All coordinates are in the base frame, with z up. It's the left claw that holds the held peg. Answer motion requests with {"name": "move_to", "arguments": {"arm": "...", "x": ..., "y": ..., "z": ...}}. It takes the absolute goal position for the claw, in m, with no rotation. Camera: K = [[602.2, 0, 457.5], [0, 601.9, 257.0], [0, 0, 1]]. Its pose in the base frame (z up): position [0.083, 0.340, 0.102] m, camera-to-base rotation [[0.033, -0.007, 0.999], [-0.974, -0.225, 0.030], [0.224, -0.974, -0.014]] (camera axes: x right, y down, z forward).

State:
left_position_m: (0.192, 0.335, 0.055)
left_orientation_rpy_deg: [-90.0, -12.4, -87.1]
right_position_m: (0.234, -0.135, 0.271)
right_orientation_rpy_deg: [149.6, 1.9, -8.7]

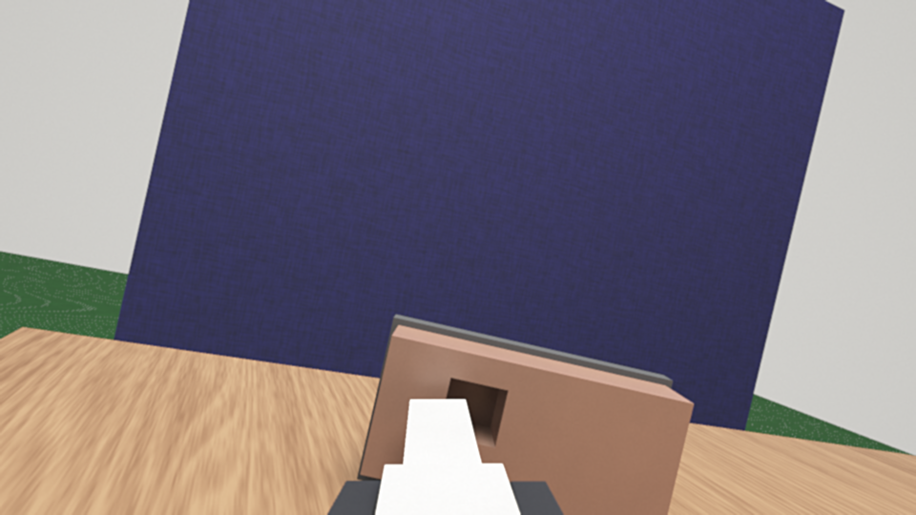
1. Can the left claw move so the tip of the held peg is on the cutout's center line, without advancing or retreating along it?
{"name": "move_to", "arguments": {"arm": "left", "x": 0.192, "y": 0.326, "z": 0.058}}
